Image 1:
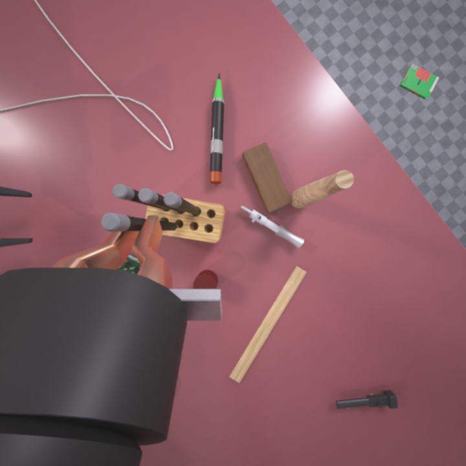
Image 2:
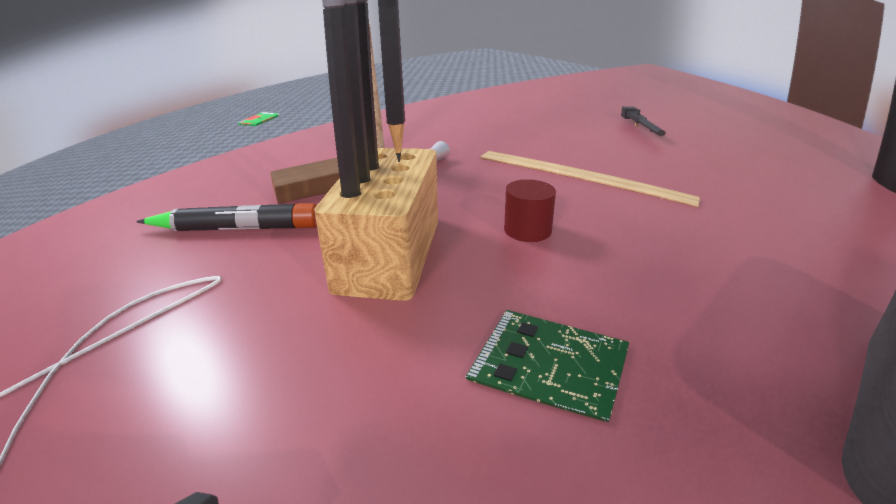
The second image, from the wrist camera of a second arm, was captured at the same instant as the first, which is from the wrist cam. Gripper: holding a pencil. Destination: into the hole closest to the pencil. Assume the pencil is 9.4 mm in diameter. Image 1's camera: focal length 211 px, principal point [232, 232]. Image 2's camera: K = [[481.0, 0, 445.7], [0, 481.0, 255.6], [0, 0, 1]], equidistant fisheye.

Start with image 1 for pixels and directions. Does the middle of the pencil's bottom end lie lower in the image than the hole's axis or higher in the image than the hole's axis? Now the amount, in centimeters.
Lower, 0.34 cm
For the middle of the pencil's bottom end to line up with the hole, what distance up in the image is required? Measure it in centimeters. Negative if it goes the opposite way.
0.34
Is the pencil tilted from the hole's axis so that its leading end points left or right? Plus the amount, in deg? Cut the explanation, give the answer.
Right, 1°
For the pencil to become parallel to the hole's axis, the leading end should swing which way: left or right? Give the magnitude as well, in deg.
Left, 1°
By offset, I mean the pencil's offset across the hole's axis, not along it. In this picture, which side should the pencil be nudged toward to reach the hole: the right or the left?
It should be nudged toward the left.
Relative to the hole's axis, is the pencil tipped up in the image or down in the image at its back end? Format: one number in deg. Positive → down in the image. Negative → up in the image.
-1
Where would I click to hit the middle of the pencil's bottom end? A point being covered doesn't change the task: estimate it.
[178, 226]
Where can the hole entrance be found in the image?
[179, 223]
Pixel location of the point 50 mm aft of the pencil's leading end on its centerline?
[162, 225]
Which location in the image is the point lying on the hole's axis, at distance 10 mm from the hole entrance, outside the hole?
[176, 223]
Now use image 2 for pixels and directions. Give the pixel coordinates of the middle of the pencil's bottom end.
[399, 161]
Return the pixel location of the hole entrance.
[393, 179]
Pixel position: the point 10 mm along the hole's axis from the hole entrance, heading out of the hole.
[391, 161]
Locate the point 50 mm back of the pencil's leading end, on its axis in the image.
[392, 62]
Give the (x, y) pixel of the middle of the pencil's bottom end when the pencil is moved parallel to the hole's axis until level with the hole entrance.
[400, 178]
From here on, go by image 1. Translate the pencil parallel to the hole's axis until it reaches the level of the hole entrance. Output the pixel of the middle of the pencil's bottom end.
[180, 226]
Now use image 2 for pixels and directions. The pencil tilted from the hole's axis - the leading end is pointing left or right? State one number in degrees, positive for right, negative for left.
1
